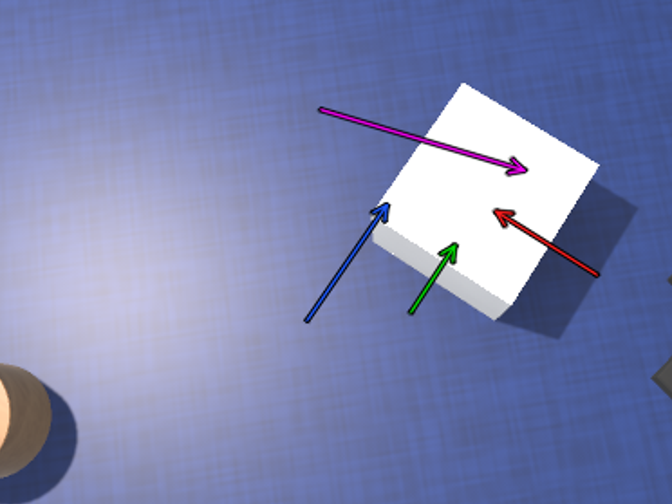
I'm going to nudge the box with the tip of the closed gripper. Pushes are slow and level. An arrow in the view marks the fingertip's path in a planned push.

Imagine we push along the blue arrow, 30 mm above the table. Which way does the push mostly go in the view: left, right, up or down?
up

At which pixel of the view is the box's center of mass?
(479, 205)

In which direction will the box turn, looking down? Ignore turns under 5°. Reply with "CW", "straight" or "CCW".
CW
